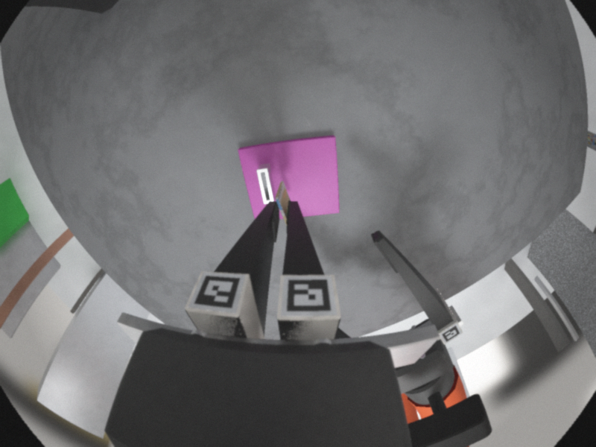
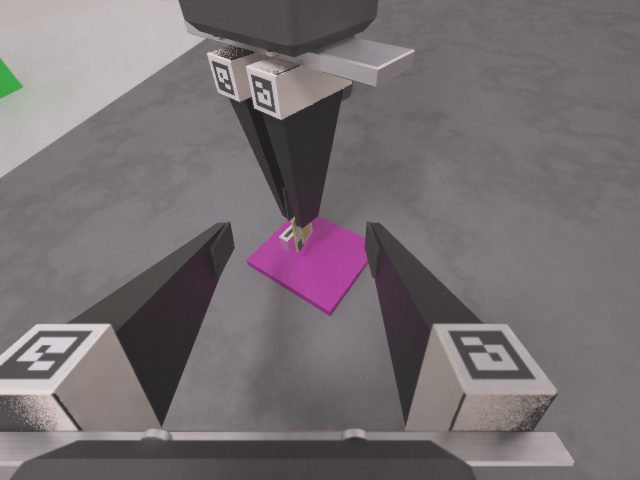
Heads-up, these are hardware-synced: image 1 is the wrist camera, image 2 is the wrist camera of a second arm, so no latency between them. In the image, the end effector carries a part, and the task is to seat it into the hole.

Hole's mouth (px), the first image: (265, 186)
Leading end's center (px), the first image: (286, 194)
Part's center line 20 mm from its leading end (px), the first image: (284, 205)
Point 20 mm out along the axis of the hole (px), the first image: (261, 197)
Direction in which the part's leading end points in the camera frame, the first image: [0.04, -0.49, 0.87]
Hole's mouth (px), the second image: (295, 226)
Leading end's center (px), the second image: (304, 241)
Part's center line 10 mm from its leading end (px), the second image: (303, 232)
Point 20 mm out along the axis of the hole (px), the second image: (292, 208)
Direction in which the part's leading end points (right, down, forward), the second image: [0.06, 0.68, 0.73]
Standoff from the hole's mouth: 1 mm
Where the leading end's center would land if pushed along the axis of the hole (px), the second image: (305, 241)
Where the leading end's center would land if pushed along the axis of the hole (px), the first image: (286, 193)

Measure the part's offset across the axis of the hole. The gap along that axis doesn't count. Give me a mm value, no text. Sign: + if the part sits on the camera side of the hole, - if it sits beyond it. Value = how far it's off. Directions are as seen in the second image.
17

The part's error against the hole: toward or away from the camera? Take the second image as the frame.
Toward

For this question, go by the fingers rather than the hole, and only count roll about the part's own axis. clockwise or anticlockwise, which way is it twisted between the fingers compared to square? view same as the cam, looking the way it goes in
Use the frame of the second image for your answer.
anticlockwise

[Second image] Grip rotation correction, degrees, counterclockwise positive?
-18°

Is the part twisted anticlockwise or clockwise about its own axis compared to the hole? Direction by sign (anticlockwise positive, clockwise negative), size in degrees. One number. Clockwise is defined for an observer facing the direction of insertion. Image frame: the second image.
11

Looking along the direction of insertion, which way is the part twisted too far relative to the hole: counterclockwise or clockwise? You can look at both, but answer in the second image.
counterclockwise

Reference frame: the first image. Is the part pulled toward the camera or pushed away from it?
pushed
